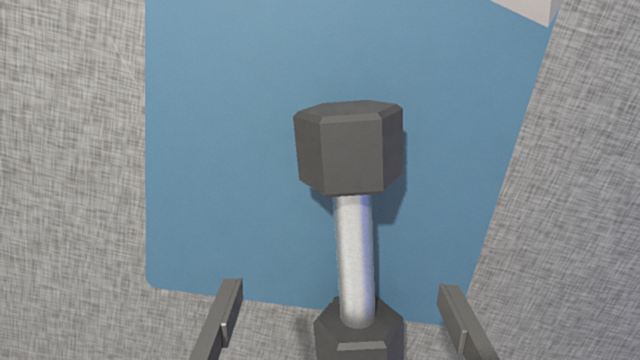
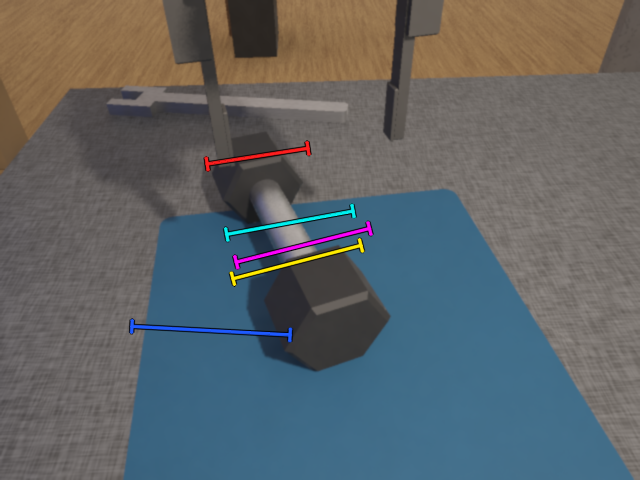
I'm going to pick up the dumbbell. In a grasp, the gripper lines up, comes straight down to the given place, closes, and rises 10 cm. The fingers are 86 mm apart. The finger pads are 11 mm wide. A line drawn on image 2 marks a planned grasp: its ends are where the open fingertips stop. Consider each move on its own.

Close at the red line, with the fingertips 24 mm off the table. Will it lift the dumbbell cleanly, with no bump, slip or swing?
No.

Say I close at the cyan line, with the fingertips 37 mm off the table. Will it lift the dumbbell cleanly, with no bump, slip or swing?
No.
